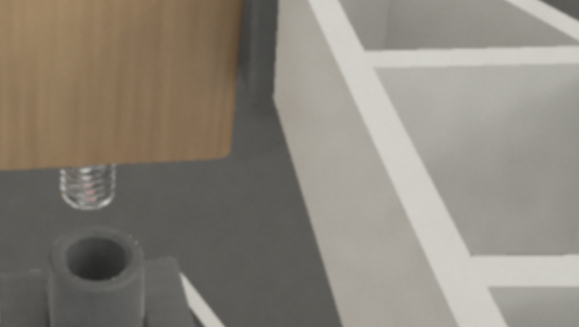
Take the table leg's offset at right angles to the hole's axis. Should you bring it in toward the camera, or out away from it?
Out away from it

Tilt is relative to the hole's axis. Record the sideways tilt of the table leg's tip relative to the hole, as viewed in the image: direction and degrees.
Left, 2.4°

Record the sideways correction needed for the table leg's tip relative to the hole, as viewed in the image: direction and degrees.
Right, 2.4°

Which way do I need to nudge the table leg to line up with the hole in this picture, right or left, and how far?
Right, 0.9 mm

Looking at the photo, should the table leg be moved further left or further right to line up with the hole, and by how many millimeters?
Further right, 0.9 mm
